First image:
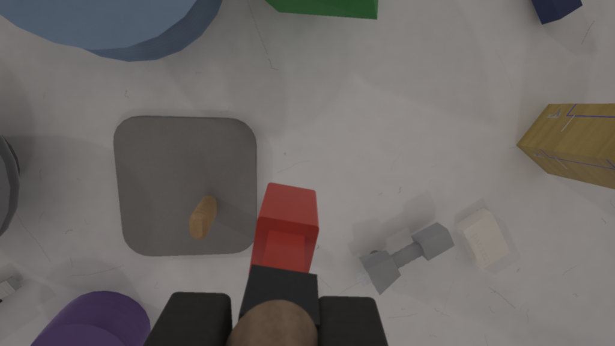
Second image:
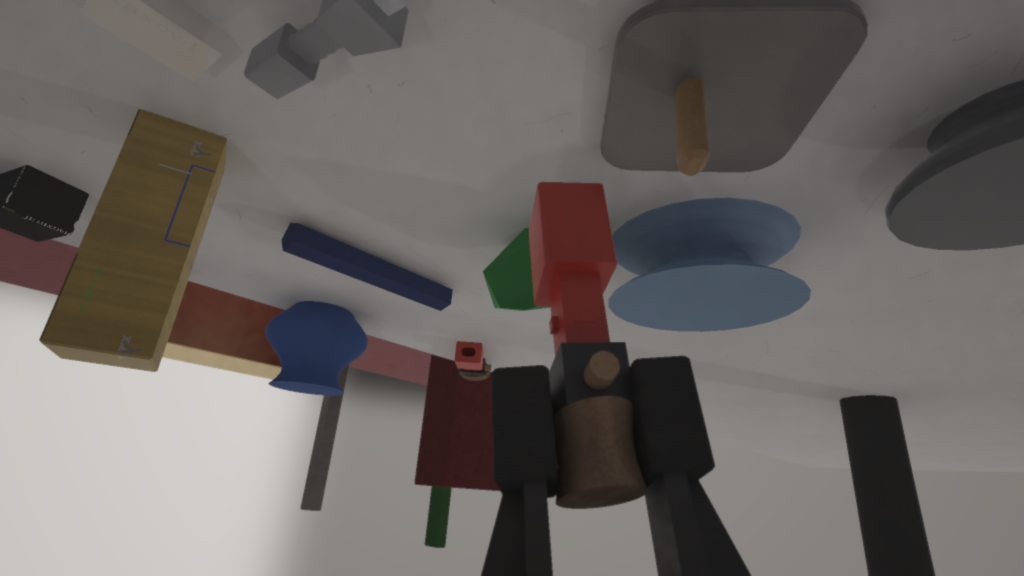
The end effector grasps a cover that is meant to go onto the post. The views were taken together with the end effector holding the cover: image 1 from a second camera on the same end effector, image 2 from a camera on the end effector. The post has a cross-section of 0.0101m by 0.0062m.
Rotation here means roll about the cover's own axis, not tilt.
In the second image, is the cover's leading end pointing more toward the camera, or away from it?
Away
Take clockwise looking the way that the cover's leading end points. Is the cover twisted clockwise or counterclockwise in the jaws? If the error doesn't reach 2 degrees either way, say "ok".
Clockwise
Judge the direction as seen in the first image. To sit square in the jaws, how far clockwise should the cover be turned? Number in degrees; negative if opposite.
-8.8
